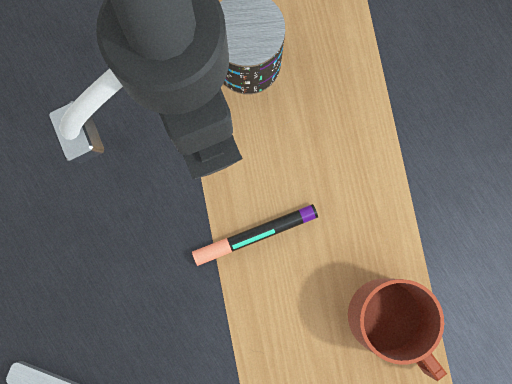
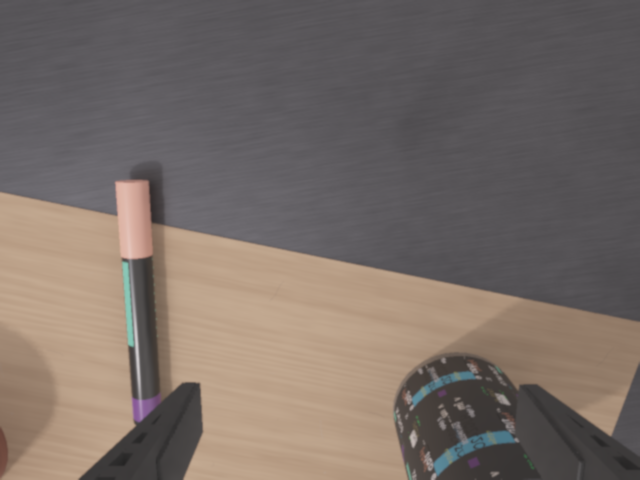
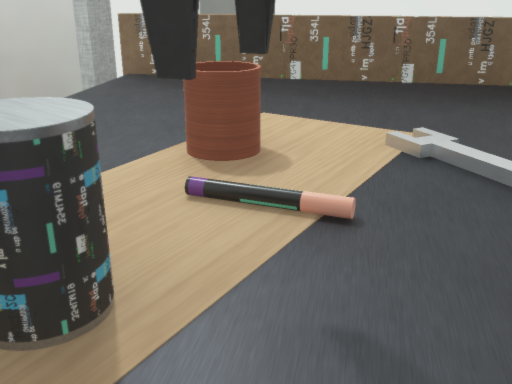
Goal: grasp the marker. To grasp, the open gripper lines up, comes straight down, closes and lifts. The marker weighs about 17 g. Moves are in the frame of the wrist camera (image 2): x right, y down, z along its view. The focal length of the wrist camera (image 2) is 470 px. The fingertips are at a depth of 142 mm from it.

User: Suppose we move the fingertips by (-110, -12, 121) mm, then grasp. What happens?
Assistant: It's held firmly, and lifts cleanly.
